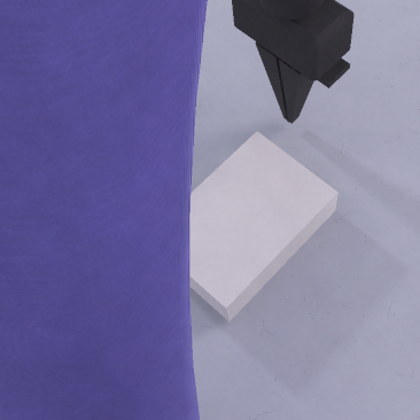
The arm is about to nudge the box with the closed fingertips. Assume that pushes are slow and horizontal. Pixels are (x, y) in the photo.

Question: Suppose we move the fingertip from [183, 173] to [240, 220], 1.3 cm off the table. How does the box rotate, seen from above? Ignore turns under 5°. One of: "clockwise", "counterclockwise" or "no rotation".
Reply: no rotation
